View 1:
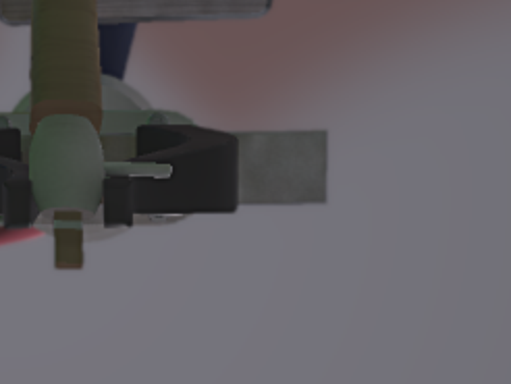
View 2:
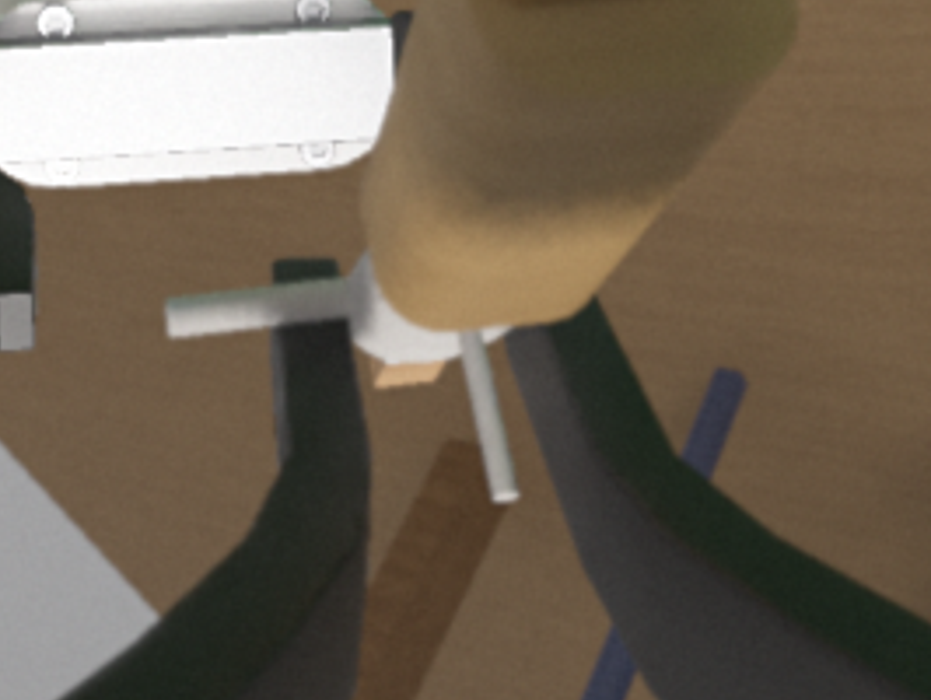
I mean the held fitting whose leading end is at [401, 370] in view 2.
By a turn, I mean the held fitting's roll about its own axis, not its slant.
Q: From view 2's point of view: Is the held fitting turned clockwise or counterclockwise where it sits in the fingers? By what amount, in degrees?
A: 7° counterclockwise
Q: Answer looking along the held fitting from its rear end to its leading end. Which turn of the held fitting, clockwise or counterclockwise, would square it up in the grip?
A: clockwise
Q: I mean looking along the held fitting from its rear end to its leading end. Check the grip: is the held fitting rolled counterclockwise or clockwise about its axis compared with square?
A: counterclockwise
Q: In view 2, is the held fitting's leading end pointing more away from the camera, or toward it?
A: away
